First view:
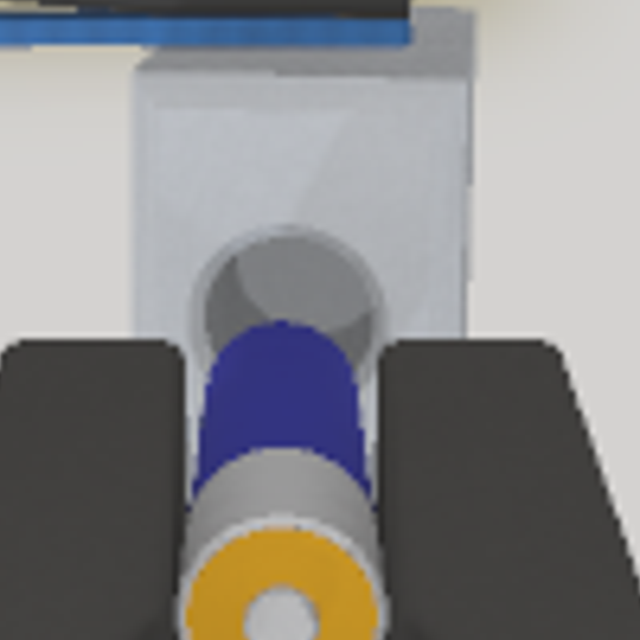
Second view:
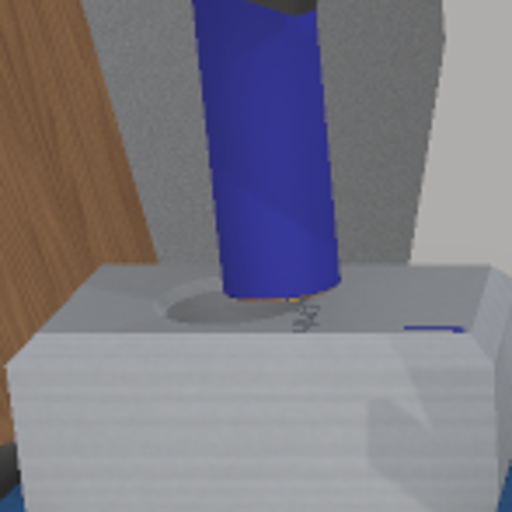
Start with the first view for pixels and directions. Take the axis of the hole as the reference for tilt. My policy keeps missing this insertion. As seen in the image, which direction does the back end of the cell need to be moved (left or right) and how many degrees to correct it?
Left, 5 degrees
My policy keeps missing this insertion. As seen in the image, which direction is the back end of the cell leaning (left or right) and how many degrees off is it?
Right, 5 degrees
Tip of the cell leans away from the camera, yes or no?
Yes
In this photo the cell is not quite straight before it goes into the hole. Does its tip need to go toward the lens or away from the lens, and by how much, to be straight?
Toward the lens, 4°
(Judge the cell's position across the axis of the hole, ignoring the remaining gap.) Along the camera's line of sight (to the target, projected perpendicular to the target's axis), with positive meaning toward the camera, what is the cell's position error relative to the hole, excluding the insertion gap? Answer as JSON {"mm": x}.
{"mm": -4.6}
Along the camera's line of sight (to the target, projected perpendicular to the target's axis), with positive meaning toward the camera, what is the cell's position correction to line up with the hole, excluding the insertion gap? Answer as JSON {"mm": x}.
{"mm": 4.6}
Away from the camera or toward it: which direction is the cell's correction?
Toward the camera.
